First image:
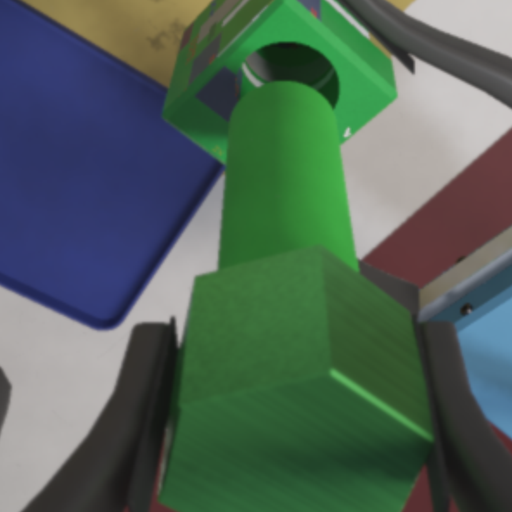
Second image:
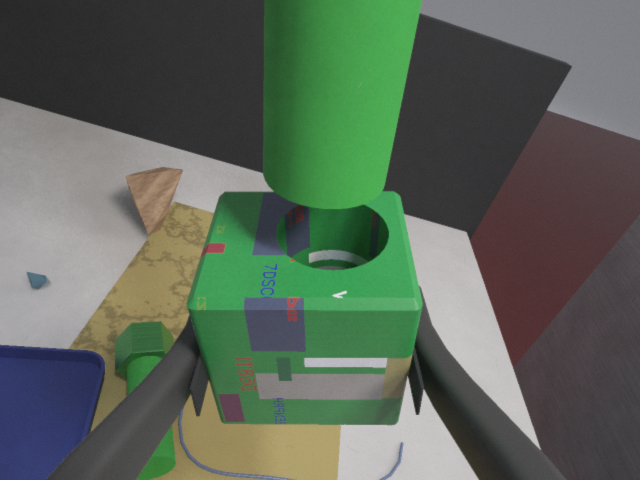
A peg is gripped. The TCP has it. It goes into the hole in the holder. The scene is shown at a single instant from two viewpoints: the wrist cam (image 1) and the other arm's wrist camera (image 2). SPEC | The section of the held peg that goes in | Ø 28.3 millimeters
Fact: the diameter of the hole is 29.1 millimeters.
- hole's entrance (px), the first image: [287, 89]
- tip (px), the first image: [283, 131]
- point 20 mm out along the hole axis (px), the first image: [286, 129]
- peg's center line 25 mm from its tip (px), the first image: [284, 181]
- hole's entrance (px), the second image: [332, 230]
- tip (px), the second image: [324, 173]
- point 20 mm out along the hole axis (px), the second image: [333, 163]
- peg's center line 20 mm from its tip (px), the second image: [333, 89]
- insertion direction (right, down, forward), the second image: [0.01, 0.76, 0.65]
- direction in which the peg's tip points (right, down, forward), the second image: [-0.08, 0.78, 0.63]
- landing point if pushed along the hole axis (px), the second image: [324, 232]
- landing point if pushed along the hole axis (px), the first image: [284, 95]
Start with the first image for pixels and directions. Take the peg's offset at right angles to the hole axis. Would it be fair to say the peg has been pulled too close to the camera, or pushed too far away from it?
pushed
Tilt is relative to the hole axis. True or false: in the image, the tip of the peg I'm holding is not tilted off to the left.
False
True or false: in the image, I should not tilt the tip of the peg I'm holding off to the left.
True
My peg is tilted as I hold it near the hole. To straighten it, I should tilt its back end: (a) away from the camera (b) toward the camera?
a
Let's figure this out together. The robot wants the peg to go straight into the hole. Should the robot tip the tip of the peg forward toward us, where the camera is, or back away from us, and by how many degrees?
Forward toward us, 5 degrees.
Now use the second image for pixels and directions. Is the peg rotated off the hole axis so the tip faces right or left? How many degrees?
5 deg left
